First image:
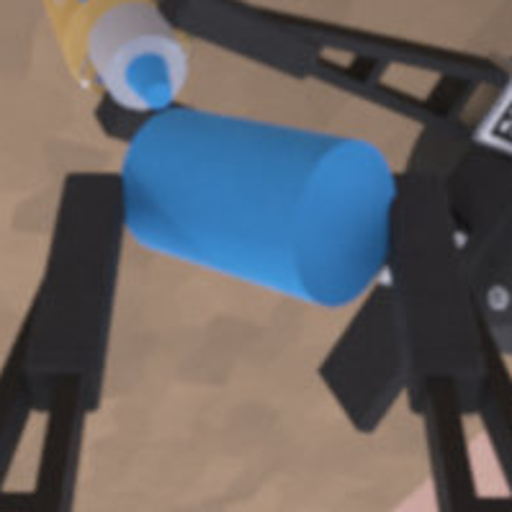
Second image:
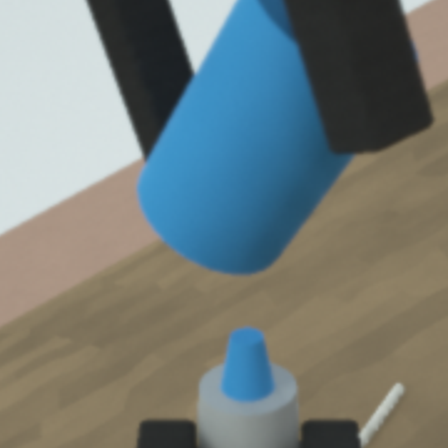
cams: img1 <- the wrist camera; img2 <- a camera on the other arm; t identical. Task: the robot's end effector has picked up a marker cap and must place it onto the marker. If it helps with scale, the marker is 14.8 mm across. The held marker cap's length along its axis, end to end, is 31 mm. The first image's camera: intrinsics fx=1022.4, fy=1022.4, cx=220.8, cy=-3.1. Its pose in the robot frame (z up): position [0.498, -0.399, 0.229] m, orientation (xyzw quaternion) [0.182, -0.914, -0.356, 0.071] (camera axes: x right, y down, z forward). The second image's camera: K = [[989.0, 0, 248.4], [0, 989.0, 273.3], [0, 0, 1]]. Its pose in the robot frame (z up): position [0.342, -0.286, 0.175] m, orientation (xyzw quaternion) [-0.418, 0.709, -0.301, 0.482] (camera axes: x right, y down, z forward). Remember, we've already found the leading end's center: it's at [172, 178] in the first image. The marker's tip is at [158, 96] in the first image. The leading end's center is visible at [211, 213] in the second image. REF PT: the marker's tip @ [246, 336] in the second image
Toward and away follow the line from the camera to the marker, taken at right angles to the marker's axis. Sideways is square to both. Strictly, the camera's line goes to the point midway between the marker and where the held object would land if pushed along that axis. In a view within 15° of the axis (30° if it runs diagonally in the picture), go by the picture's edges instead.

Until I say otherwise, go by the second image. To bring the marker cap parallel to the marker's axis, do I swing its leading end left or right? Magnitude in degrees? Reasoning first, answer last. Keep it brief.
Leading end at [211, 213]
20 mm back along its center line: [288, 94]
If it were straight, that would be at [205, 53]
The difference has a component of 80.6 px right
At about 8.86 px/mm, that's 80.6 / 8.86 = 9.1 mm
Its tail end leans asin(9.1 / 20) = 27° that way, so its leading end points left
Answer: right, 27°

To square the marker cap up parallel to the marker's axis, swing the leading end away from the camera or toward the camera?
toward

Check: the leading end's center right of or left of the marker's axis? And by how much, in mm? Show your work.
Leading end at [211, 213], marker at [246, 336]
Gap along the axis ≈ 17.6 mm
Pushed straight on, it lands at [215, 334]
Its miss has a component of 30.8 px left
Scale that way ≈ 7.58 px/mm
Offset = 30.8 / 7.58 = 4.1 mm
Answer: left, 4.1 mm

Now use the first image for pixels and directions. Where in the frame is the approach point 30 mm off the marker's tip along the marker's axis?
[215, 206]

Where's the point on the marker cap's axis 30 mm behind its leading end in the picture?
[342, 221]

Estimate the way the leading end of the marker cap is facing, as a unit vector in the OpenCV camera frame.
[-0.72, -0.05, 0.70]

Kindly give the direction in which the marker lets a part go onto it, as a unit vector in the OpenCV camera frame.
[-0.30, -0.39, 0.87]

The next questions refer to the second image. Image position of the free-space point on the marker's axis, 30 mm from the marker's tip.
[242, 117]

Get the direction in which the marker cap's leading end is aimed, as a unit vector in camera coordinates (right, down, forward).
[-0.45, 0.62, 0.64]

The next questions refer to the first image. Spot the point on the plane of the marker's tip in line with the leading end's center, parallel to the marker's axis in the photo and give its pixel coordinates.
[143, 116]

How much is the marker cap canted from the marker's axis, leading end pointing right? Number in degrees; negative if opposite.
-33

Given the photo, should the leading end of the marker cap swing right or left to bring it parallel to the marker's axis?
right
